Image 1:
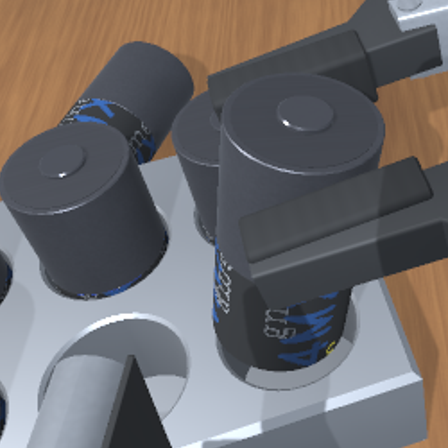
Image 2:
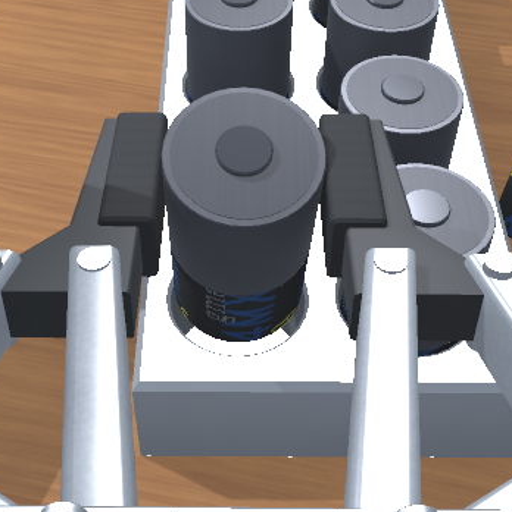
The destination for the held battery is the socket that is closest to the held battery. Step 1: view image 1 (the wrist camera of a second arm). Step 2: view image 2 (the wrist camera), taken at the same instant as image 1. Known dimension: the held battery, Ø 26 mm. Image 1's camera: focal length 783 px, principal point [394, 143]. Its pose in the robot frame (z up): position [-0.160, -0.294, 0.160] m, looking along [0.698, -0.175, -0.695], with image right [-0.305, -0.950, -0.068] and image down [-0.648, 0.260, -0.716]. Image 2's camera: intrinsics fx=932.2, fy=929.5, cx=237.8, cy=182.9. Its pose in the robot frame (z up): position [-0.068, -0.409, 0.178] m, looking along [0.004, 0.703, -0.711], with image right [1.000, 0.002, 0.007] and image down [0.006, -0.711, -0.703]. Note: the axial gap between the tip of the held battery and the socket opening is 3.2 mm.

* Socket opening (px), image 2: [237, 296]
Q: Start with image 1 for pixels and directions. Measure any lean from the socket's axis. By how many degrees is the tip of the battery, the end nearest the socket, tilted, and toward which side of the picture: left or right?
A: 14.7° to the left
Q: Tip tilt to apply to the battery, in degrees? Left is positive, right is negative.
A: -14.7°
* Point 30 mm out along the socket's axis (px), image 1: [260, 228]
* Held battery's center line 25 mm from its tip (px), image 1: [291, 228]
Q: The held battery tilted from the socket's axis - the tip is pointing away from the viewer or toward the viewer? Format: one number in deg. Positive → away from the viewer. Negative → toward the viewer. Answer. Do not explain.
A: -0.2
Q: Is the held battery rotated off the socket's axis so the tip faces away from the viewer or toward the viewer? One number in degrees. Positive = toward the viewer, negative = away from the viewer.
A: 0.2
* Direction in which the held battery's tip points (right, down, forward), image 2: [-0.02, 0.50, 0.87]
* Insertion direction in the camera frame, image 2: [-0.01, 0.70, 0.71]
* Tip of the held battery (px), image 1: [279, 316]
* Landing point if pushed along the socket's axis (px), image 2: [238, 292]
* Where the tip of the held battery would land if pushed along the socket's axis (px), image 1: [282, 325]
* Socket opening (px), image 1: [288, 323]
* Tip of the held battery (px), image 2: [238, 282]
